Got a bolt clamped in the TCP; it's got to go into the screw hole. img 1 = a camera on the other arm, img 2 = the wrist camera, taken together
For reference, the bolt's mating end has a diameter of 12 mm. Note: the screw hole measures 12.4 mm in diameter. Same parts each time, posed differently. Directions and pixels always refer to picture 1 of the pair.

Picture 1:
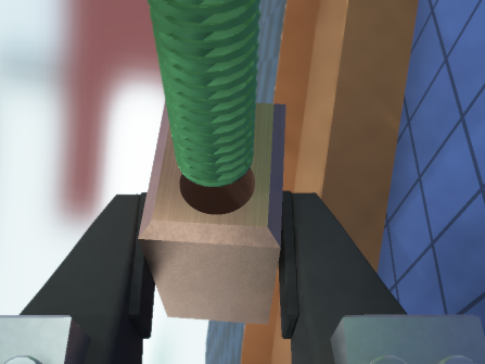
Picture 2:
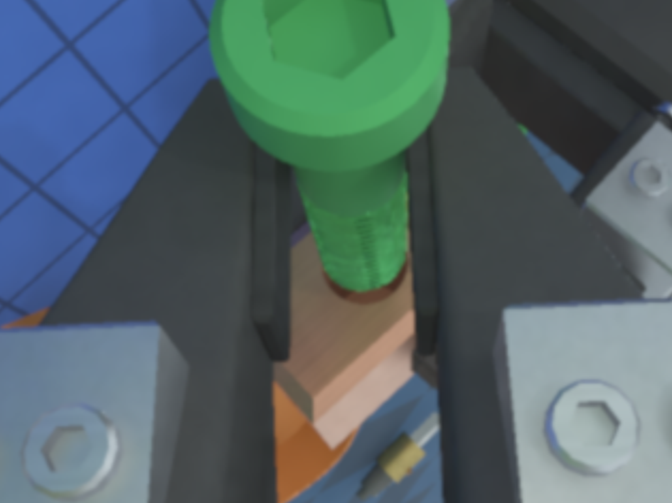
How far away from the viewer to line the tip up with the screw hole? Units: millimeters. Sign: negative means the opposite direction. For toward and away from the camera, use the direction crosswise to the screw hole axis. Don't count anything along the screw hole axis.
-0.1

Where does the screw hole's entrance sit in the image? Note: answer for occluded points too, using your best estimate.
x=217, y=182

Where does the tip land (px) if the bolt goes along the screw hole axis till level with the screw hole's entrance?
x=216, y=182

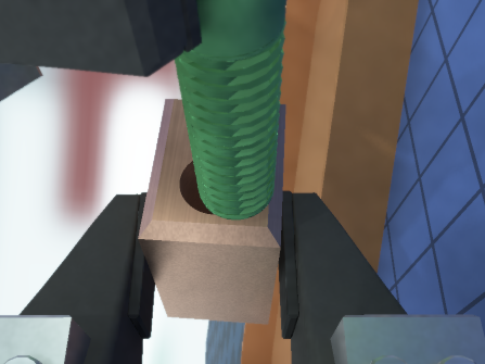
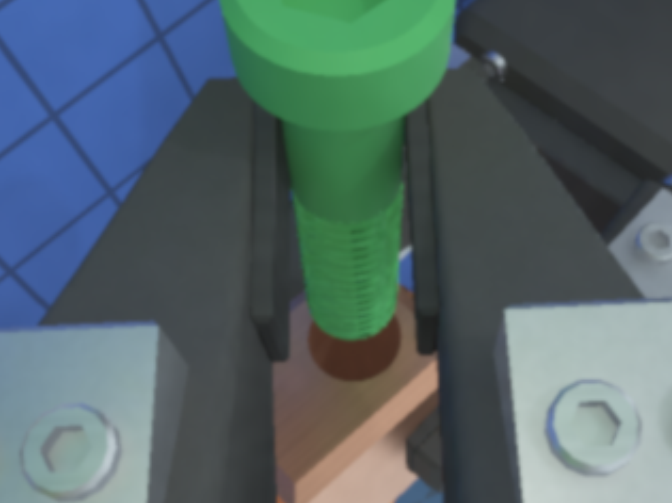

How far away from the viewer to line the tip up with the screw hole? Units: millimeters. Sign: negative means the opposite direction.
3.1

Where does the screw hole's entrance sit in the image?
x=217, y=182

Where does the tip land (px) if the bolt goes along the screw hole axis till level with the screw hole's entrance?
x=236, y=197

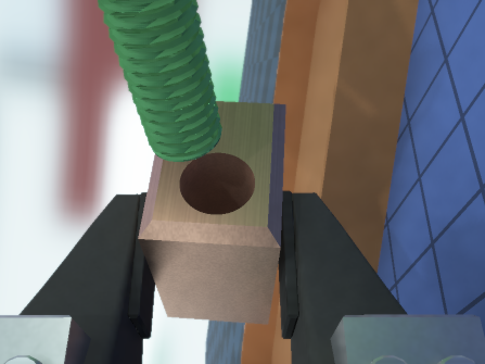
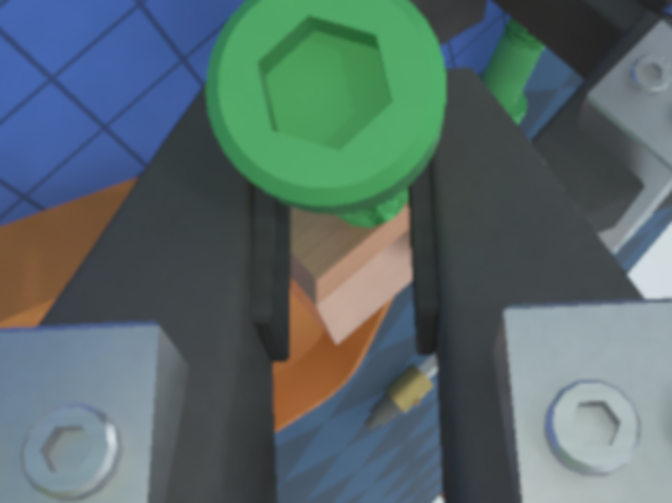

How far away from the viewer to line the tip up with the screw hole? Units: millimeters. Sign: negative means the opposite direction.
-5.4

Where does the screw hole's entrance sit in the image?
x=217, y=182

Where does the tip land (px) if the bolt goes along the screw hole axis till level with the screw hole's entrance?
x=189, y=159
